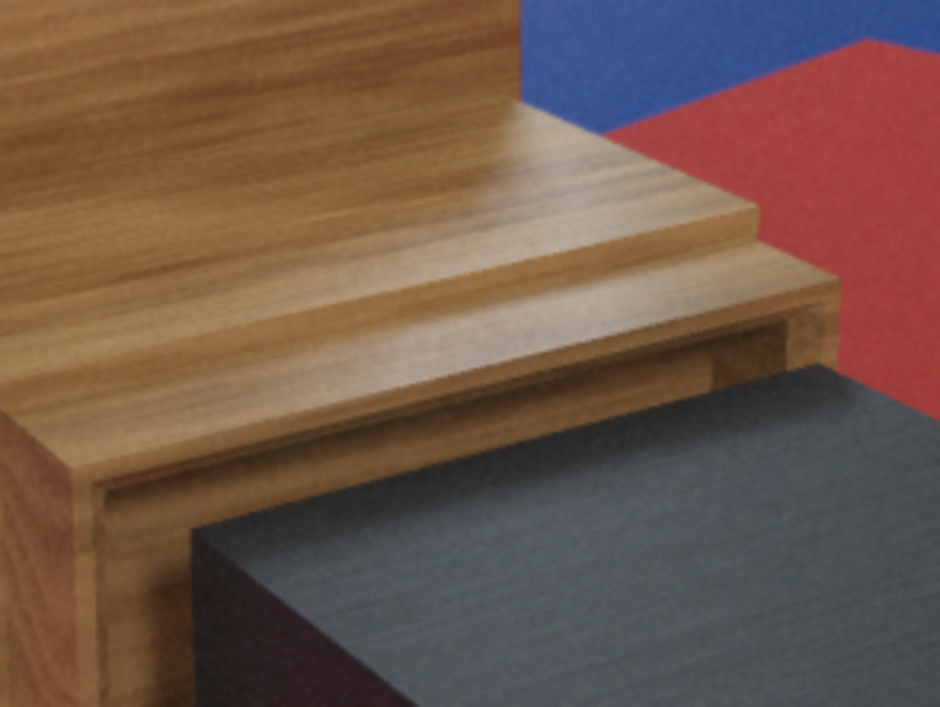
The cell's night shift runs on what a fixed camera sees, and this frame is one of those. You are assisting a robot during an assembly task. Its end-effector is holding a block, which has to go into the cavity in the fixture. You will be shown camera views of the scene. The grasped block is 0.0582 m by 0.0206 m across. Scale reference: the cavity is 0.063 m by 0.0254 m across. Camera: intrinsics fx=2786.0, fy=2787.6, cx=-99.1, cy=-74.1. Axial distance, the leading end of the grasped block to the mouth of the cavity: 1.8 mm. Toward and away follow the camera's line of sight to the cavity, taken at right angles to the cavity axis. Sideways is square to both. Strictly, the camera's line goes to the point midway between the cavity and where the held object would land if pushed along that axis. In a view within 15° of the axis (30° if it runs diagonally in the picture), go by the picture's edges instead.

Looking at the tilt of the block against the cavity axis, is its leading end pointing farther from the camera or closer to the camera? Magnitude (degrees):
0°

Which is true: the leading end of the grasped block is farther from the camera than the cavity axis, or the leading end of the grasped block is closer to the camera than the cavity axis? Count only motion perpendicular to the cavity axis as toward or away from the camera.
farther

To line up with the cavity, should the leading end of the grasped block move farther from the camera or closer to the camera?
closer

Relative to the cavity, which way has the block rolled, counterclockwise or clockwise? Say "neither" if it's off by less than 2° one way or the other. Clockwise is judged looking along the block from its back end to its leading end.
neither
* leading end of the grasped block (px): (519,563)
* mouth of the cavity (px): (479,561)
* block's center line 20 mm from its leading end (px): (690,676)
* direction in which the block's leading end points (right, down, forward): [-0.41, -0.20, 0.89]
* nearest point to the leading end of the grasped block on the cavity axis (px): (493,571)
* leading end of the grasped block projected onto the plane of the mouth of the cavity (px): (505,554)
